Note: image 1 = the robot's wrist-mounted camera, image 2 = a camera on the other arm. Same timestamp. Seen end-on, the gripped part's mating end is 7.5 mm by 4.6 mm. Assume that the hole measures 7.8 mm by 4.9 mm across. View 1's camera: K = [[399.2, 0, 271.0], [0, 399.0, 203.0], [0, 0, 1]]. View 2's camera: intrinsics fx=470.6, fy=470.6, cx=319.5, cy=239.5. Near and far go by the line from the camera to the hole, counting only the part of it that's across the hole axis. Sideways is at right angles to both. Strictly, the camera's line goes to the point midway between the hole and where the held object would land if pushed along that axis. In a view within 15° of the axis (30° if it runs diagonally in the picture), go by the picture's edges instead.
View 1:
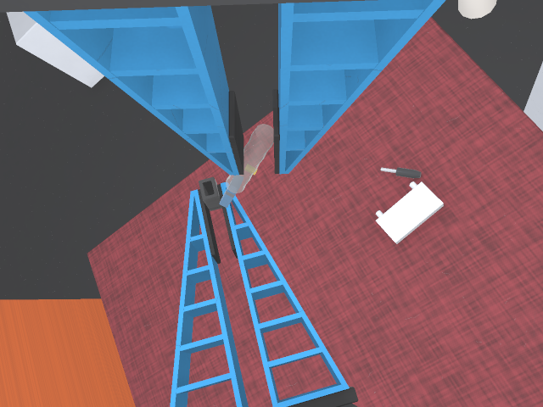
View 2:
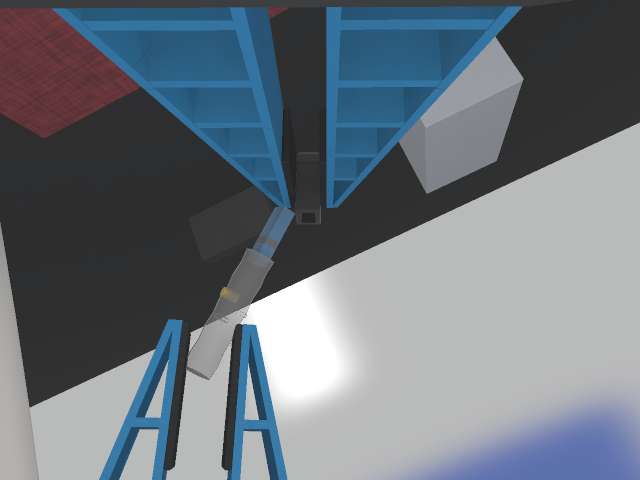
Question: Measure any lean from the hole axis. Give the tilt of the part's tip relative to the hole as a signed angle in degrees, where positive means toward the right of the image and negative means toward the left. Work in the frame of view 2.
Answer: +25°

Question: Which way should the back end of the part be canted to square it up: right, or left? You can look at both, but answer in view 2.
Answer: It should be canted right.

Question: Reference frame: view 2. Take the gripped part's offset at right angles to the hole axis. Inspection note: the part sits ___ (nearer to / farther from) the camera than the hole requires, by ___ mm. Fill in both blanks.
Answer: Nearer to, 9.2 mm

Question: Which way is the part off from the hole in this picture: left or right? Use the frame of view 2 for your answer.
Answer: left

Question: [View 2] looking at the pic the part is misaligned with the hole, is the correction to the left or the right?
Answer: to the right

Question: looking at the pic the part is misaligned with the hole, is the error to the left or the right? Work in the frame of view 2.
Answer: to the left

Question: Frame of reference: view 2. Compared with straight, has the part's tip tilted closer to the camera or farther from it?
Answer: Closer to the camera.
